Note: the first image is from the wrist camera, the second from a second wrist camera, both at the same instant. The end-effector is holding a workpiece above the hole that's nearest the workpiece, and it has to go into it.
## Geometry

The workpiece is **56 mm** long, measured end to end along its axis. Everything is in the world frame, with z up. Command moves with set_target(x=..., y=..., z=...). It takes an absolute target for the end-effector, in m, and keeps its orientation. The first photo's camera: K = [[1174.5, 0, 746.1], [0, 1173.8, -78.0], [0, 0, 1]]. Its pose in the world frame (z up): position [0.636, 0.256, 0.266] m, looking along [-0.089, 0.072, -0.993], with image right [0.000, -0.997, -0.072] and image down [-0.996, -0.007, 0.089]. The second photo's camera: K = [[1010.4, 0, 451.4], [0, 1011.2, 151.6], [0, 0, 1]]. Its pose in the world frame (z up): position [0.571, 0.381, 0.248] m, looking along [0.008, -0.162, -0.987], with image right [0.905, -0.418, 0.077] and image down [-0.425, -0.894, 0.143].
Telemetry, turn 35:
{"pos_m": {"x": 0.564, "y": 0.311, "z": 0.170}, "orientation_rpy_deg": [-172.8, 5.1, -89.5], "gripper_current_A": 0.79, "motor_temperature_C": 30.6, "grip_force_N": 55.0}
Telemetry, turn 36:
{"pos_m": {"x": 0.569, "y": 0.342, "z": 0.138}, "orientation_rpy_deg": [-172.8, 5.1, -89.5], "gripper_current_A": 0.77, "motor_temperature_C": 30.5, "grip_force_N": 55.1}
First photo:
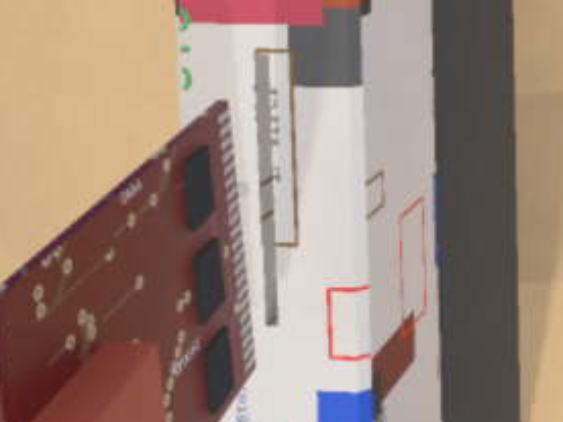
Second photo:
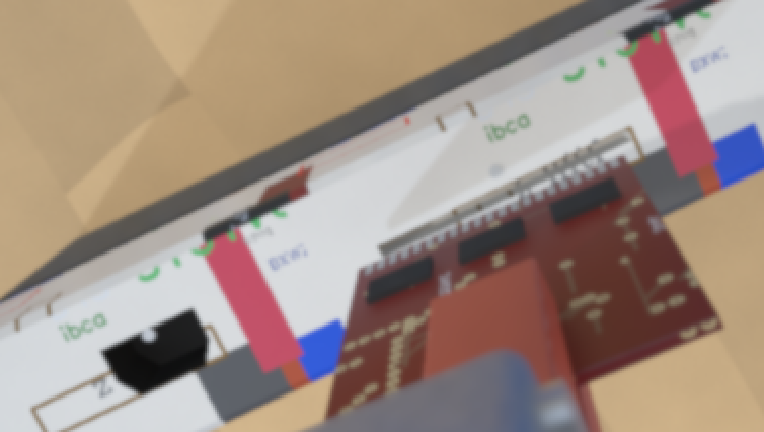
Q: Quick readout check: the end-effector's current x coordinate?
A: 0.569
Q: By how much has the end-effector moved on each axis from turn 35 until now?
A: {"x": 0.005, "y": 0.031, "z": -0.032}
